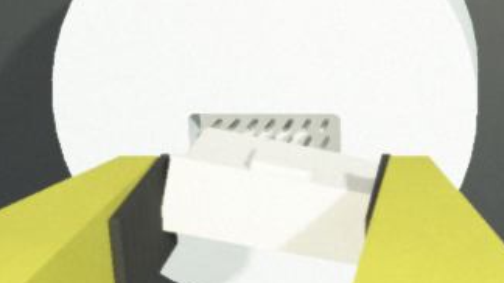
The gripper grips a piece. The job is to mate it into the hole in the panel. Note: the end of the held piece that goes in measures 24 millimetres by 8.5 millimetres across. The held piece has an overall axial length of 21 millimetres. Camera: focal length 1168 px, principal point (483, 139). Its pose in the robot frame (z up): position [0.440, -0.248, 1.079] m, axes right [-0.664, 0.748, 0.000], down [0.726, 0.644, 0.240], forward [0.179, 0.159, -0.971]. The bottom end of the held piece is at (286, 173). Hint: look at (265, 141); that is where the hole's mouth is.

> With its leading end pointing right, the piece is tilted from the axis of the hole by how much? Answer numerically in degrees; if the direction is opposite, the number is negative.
-5

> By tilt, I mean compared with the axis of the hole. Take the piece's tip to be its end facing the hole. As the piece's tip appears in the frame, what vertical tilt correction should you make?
Tip tilted up

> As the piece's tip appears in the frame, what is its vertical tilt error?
Tip tilted down

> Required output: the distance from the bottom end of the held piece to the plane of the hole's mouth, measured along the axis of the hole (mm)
30.1 mm

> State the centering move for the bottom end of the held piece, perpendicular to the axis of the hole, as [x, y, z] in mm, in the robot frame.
[7.9, -4.5, 0.0]

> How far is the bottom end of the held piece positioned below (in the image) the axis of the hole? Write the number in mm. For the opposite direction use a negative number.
-2.9

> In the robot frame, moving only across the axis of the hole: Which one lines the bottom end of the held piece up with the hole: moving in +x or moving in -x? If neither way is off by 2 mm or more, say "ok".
+x

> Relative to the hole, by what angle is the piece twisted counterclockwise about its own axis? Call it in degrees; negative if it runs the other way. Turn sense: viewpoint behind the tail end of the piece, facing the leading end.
-13

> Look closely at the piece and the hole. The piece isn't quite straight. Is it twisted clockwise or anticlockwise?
clockwise

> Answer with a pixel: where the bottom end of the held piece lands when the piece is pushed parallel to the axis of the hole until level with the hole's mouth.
(317, 123)

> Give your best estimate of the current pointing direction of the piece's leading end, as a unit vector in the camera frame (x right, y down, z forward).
[-0.08, -0.20, 0.98]

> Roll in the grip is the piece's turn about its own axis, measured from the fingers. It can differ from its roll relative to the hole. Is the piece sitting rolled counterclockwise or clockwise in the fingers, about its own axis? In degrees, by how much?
clockwise, 13 degrees

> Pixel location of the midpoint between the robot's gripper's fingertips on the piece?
(278, 198)

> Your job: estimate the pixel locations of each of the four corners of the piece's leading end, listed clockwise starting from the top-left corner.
(204, 125), (379, 160), (367, 219), (193, 186)

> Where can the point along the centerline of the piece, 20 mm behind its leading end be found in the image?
(273, 211)

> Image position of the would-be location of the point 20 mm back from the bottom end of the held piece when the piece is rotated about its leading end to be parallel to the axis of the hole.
(259, 218)
